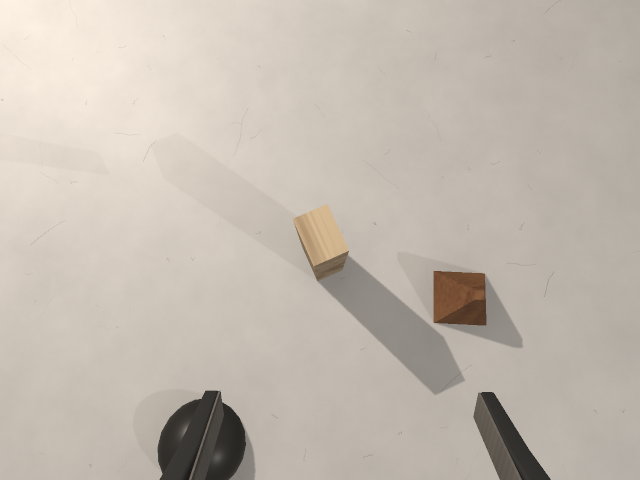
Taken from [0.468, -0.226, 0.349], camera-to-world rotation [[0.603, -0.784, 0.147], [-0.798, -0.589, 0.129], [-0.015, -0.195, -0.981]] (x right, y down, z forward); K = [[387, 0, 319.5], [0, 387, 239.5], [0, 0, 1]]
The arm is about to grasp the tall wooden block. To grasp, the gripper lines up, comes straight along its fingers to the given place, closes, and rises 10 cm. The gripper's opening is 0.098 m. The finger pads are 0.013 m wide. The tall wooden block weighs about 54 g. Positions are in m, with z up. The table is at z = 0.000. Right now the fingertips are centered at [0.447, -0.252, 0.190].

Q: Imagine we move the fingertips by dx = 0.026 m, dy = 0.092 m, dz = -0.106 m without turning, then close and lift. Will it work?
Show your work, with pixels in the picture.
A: Open fingertips: [185, 253] and [325, 253]
Their height above the table: 0.084 m
Way in: a finger hits the tall wooden block at [326, 260].
Answer: No

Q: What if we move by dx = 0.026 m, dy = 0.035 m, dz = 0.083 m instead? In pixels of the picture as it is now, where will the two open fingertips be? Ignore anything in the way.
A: [63, 269] and [554, 270]

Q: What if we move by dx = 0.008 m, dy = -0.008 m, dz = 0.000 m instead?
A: [250, 399] and [503, 400]

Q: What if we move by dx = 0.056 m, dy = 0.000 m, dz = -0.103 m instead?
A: [315, 299] and [462, 299]

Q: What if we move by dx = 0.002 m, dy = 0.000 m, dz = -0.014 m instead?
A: [234, 390] and [465, 392]
